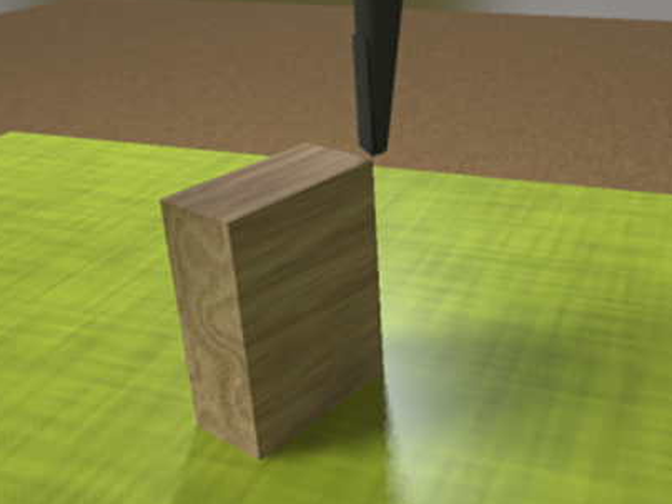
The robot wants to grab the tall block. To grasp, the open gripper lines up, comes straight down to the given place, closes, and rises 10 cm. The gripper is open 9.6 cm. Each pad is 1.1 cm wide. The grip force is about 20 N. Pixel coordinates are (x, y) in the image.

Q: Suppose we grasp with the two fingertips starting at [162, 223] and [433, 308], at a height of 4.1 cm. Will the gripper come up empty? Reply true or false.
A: false
